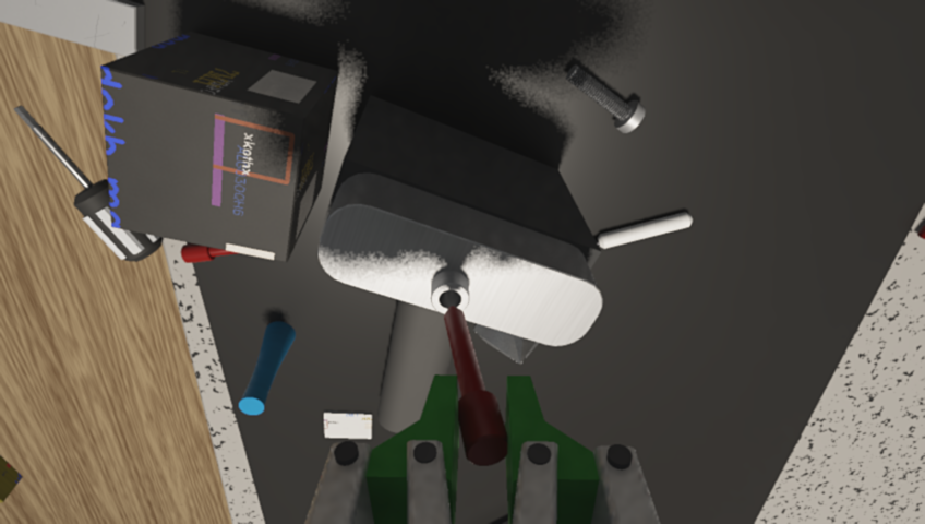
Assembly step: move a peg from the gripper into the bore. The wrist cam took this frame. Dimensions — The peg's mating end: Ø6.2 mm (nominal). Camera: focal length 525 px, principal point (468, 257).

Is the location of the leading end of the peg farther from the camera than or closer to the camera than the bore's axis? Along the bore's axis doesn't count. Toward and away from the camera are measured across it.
closer

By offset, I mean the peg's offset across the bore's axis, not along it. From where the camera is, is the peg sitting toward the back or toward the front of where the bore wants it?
front

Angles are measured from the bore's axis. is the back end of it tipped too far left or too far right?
right

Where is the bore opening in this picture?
(450, 299)

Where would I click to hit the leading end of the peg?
(452, 309)

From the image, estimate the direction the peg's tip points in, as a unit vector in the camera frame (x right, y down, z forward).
[-0.18, -0.51, 0.84]

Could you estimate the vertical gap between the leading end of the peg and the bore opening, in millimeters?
9.2

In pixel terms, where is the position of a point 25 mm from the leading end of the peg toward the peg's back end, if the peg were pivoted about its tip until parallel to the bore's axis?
(454, 365)

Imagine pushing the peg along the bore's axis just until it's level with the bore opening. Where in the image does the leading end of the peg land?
(451, 291)

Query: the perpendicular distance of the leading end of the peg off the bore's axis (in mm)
3.1
